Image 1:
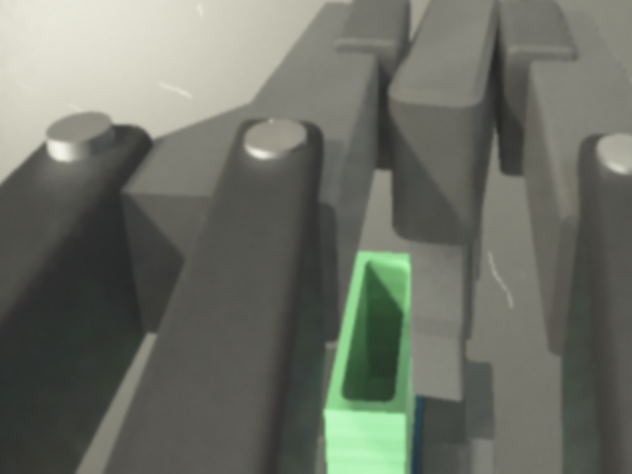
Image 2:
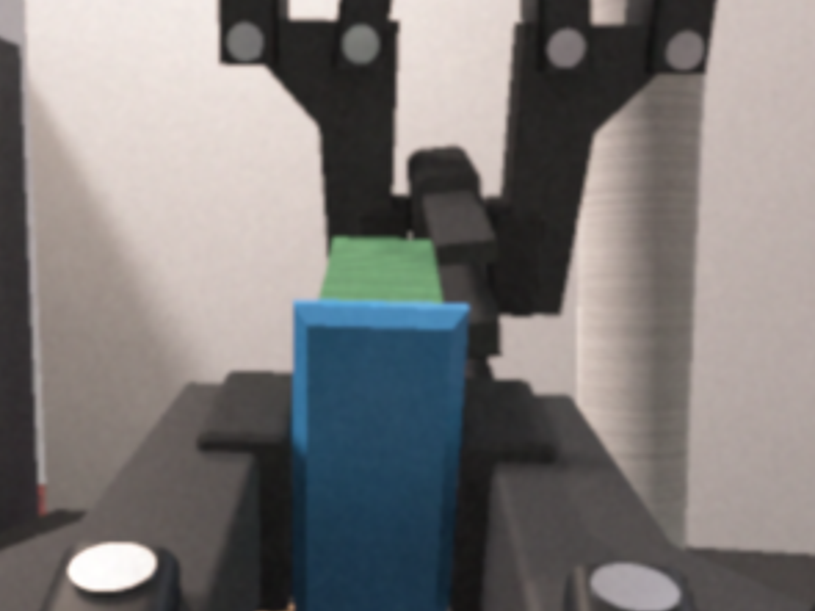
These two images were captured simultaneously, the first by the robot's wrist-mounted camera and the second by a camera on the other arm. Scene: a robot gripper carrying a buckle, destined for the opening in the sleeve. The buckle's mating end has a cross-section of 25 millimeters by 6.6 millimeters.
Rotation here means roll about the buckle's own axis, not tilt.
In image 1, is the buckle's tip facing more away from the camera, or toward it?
Away

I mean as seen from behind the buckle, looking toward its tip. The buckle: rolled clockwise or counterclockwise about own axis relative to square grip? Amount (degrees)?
Clockwise, 7 degrees
